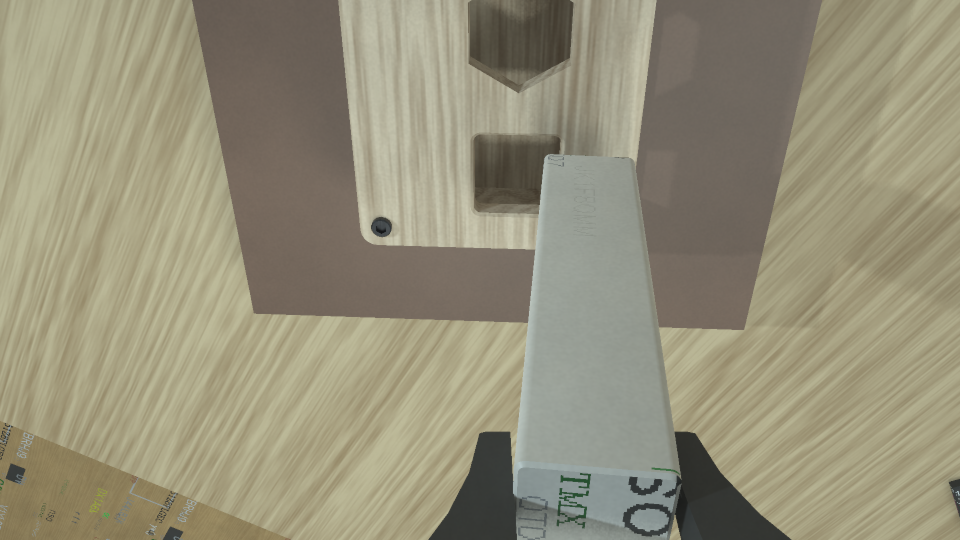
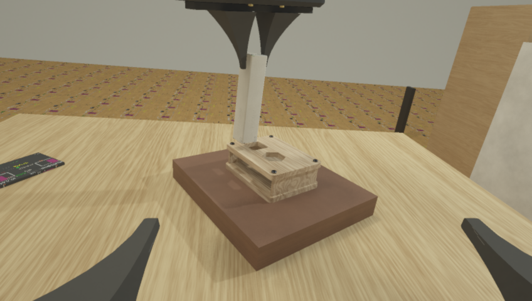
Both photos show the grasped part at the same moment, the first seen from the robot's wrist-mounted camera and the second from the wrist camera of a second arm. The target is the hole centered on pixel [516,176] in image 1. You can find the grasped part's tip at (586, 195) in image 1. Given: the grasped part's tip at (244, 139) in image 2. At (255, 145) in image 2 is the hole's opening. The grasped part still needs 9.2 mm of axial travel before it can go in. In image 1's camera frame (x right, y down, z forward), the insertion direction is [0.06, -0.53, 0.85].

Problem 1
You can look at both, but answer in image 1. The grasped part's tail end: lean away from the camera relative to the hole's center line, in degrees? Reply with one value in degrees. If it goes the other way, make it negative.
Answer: 0

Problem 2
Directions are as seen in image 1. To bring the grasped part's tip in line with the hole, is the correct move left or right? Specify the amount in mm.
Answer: Left, 15.6 mm

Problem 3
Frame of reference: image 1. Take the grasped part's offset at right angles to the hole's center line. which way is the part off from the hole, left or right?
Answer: right

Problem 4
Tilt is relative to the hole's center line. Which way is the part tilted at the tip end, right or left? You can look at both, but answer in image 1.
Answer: Right

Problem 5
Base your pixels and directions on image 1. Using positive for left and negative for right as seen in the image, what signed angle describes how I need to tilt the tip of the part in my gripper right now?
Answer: 3°

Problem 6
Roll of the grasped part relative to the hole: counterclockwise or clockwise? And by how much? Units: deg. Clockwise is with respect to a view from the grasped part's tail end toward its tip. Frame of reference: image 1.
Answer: 0 deg

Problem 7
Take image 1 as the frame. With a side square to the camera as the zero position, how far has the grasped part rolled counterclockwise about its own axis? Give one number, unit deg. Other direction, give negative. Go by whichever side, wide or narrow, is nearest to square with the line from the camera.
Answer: -5

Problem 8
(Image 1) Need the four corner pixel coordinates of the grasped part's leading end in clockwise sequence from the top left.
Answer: (546, 155), (632, 159), (623, 233), (542, 228)

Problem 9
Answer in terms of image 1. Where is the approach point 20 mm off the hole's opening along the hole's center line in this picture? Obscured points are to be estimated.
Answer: (515, 216)

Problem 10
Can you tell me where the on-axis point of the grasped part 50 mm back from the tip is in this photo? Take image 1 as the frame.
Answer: (588, 331)

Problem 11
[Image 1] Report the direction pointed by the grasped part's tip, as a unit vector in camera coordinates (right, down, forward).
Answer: [0.12, -0.54, 0.84]

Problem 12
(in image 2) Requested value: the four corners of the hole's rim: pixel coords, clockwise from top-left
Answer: (243, 143), (257, 141), (268, 147), (253, 150)

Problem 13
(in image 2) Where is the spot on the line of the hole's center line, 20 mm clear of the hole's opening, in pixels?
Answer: (257, 128)

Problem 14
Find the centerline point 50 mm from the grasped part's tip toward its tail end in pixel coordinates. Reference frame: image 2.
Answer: (249, 93)

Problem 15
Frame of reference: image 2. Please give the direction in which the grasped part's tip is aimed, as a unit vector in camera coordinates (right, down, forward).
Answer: [-0.13, 0.93, 0.35]

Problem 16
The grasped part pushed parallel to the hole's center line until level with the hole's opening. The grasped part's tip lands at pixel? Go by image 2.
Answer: (244, 147)

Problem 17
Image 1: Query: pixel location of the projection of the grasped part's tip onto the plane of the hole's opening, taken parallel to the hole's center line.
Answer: (583, 177)

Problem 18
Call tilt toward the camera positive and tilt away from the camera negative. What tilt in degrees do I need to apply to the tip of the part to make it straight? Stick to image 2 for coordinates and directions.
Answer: -2°

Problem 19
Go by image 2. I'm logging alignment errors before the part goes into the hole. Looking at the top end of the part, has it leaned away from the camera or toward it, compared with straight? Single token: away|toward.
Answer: away

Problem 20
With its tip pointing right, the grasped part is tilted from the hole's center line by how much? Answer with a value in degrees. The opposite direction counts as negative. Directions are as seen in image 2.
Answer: -2

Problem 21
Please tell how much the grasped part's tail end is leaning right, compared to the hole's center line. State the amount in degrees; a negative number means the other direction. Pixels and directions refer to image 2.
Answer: 2
